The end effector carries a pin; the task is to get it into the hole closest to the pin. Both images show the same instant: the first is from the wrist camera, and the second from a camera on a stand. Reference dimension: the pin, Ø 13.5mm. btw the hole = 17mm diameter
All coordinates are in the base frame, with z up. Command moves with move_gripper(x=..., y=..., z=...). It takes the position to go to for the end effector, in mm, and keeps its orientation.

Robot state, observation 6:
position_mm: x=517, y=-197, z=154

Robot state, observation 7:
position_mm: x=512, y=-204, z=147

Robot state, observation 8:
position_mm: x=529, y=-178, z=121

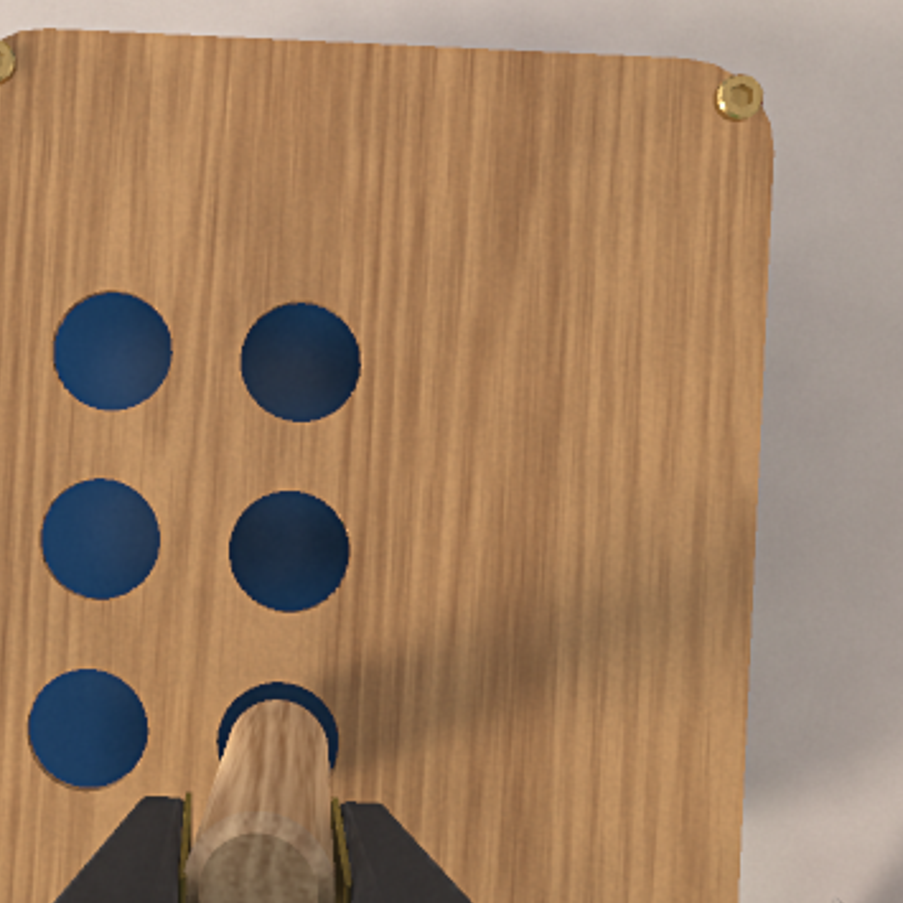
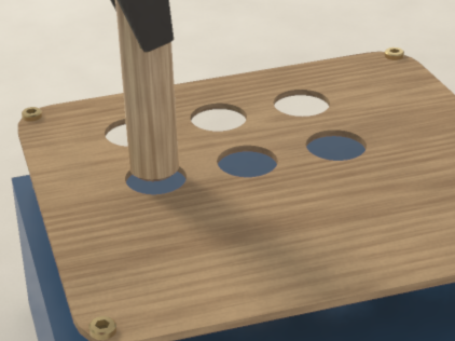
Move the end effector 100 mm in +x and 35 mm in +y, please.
move_gripper(x=629, y=-143, z=121)
